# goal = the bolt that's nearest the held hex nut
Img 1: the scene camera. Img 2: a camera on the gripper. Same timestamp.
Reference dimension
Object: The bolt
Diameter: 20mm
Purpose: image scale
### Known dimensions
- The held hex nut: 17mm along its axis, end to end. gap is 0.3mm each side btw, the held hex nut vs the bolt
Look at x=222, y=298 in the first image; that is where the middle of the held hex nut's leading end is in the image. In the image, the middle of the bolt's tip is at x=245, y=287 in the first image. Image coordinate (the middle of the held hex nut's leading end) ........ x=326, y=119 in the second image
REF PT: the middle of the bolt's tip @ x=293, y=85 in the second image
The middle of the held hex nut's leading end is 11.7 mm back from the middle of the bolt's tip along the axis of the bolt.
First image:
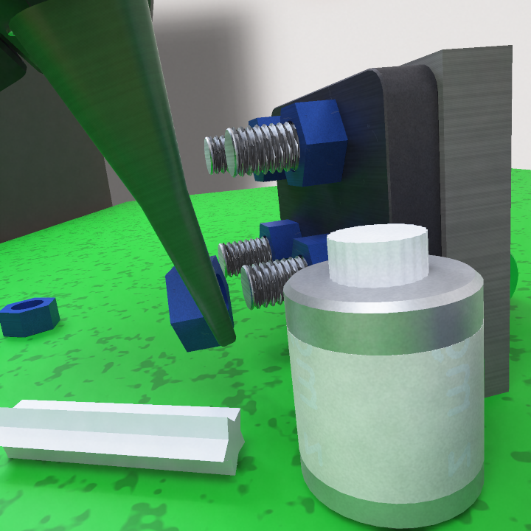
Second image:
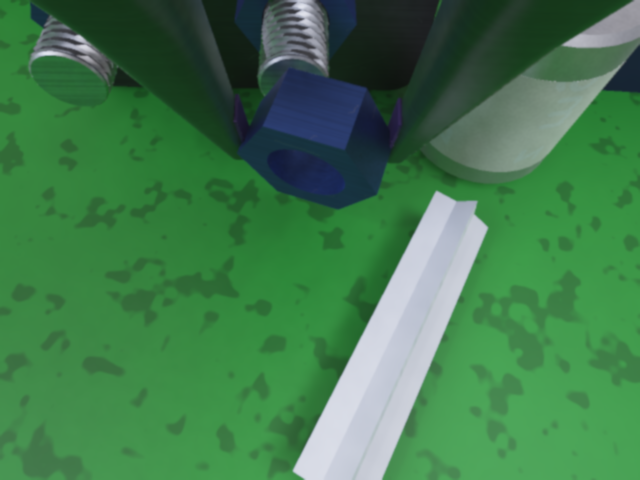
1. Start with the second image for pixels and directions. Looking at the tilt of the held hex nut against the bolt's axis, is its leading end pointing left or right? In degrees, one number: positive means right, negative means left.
+18.3
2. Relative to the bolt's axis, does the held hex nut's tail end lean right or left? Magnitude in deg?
left, 18.3 degrees
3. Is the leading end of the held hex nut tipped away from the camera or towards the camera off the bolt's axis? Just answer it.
towards
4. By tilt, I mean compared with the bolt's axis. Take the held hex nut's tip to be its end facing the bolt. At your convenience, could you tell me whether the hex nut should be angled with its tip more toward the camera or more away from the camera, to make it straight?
Away
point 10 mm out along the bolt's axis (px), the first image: x=222, y=292
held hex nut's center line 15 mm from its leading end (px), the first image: x=186, y=305
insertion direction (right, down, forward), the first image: [0.96, -0.16, 0.23]
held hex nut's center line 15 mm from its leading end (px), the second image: x=308, y=167
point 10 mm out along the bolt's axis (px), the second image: x=292, y=113
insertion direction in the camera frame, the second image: [0.00, -0.89, 0.45]
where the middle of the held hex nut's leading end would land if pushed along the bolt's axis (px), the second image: x=326, y=86
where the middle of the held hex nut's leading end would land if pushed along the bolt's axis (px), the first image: x=250, y=293
